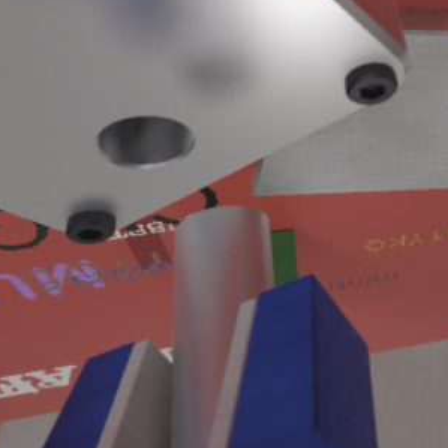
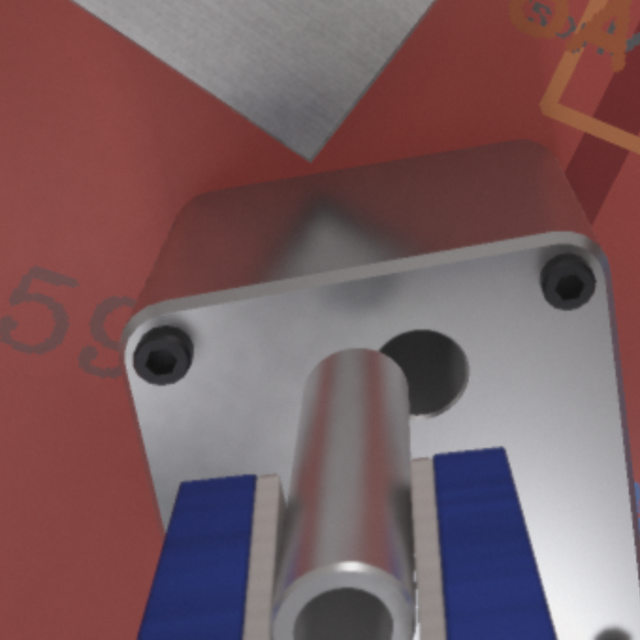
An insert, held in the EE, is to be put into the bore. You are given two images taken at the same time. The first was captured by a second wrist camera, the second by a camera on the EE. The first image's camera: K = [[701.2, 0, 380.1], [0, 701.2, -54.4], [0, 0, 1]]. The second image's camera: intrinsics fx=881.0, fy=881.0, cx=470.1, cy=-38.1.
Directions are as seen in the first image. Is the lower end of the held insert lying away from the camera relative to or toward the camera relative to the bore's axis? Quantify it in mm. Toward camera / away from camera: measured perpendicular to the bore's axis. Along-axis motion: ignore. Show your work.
The first image: tip at (222, 228), bore at (145, 143)
The second image: tip at (356, 395), bore at (419, 375)
Let g be the gap along the axis, d the offset away from the first image's camera, and s the offset to the right in the first image
s ≈ 9.1 mm
In the first image it looks 9.5 mm out along the axis: 0.85 g + 0.53 d - 0.03 s = 9.5
In the second image it looks 1.2 mm out along the axis: 0.58 g - 0.63 d - 0.51 s = 1.2
Solving: g = 11.0 mm, d = 0.8 mm
=> Away, 0.8 mm
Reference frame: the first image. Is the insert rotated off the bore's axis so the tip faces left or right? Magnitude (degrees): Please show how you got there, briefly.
Tip at (222, 228)
10 mm back along its center line: (225, 320)
If it were straight, that would be at (223, 321)
The difference has a component of 2.0 px right
At about 9.82 px/mm, that's 2.0 / 9.82 = 0.2 mm
Its tail end leans asin(0.2 / 10) = 1° that way, so its tip points left
=> Left, 1 degree
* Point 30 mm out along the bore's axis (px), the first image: (123, 433)
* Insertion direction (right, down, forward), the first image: [-0.17, -0.68, 0.71]
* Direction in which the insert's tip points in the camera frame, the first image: [-0.19, -0.68, 0.70]
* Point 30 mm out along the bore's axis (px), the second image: (437, 609)
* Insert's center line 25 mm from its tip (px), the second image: (344, 618)
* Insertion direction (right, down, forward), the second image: [-0.11, -0.18, 0.98]
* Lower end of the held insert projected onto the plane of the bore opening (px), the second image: (357, 331)
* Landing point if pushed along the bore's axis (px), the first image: (221, 144)
